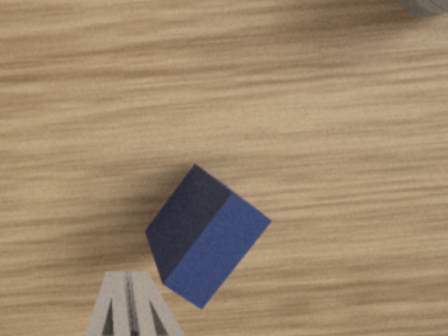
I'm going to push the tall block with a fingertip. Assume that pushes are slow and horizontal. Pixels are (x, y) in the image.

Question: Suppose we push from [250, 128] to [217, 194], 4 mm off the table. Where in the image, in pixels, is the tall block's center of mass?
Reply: [197, 226]

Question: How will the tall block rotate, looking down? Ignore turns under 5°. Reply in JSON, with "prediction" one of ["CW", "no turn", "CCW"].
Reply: {"prediction": "CW"}
